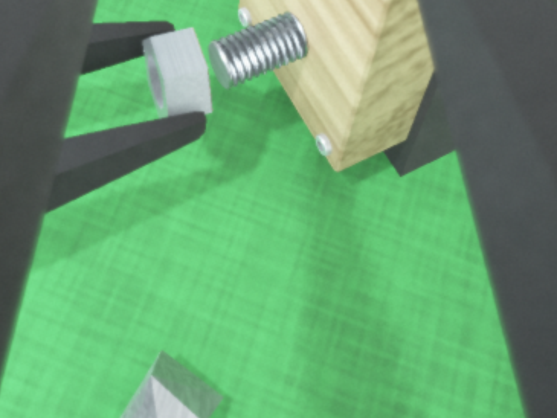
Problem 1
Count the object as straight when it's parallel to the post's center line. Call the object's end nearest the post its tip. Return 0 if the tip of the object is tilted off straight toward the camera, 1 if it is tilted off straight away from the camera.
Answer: 0
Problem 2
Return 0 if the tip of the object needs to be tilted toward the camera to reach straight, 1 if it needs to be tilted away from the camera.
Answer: 1
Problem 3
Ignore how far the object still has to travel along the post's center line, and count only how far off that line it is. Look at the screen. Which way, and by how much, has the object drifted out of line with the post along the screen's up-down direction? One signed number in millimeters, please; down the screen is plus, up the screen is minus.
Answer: -0.8 mm
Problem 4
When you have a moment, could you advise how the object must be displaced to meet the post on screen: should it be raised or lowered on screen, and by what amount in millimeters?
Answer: Lowered, 0.8 mm
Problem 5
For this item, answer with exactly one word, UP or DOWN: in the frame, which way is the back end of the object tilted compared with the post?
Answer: UP
